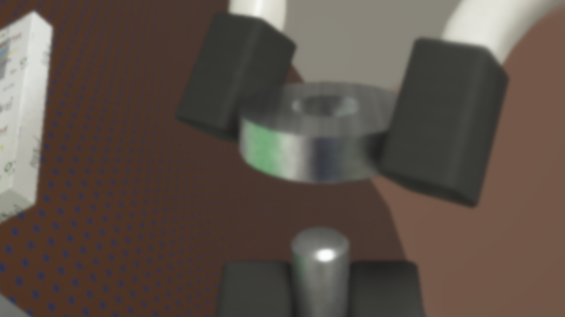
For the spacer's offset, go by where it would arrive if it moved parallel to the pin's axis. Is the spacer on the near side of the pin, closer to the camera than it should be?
No

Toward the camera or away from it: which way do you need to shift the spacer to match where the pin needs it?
Toward

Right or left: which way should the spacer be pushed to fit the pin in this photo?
It should be pushed to the left.
